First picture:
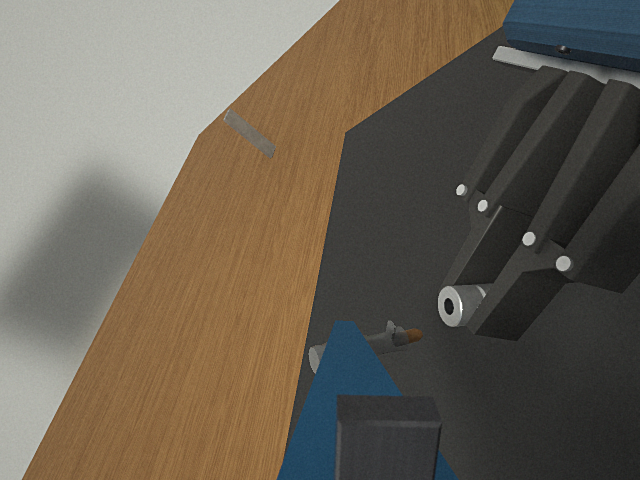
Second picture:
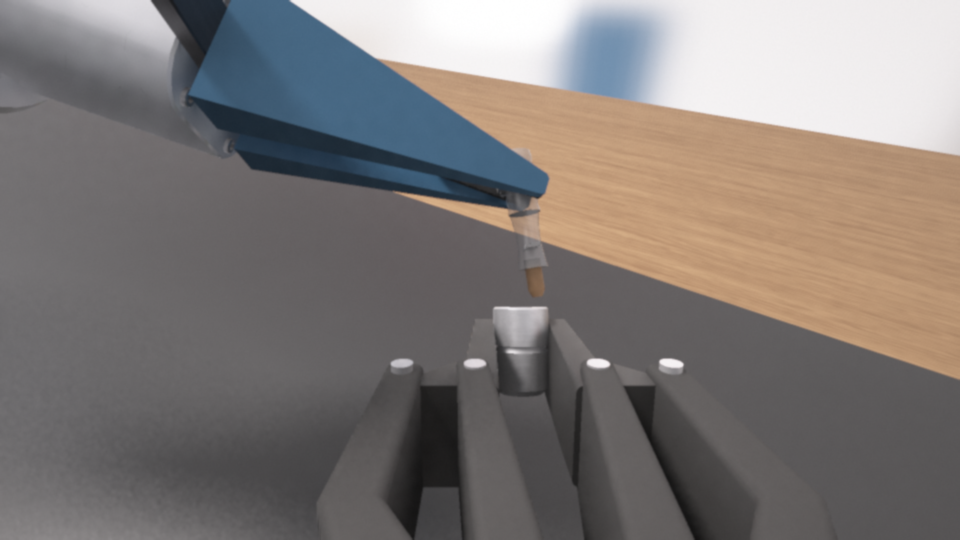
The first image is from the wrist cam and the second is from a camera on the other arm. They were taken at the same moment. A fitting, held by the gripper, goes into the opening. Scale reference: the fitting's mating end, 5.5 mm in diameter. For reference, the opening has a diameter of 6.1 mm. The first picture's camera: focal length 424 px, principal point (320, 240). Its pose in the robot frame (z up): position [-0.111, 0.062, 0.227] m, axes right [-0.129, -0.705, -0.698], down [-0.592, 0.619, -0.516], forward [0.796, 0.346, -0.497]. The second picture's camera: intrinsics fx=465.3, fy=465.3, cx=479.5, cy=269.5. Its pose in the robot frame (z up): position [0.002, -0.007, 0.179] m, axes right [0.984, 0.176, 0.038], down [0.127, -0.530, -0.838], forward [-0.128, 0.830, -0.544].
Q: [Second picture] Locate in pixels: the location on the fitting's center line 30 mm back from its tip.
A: (523, 207)

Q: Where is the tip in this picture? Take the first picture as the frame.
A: (420, 333)

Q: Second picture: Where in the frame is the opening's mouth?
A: (520, 307)

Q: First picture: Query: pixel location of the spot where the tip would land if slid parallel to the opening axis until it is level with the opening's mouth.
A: (426, 333)

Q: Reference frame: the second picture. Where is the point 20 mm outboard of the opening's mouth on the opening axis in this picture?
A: (520, 237)

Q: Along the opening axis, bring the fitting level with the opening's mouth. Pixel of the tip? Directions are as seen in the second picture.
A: (537, 306)

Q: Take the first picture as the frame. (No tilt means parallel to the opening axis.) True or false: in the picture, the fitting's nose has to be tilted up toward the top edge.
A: False

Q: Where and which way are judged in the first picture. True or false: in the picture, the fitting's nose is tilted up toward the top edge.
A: True

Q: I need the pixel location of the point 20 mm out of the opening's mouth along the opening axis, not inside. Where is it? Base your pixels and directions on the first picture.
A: (402, 310)

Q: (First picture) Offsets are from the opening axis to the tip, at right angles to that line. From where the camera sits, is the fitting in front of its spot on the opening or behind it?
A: behind

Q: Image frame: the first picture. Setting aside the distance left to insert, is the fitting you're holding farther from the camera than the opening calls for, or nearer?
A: Farther

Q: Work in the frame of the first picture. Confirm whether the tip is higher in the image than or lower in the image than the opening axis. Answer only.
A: Lower

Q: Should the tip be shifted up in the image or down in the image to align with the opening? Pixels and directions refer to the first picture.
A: Up

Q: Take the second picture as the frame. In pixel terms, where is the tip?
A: (537, 296)

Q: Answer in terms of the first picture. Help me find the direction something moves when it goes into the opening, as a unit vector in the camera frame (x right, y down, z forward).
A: [0.95, -0.02, 0.31]

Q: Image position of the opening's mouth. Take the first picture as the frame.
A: (448, 306)

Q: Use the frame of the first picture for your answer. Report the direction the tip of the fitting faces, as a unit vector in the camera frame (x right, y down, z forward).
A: [0.90, -0.12, 0.42]

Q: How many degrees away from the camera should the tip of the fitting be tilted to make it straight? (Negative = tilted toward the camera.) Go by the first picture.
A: -5°

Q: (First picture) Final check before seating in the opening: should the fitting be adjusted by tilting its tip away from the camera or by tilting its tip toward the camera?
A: It should be adjusted by tilting its tip 5° toward the camera.
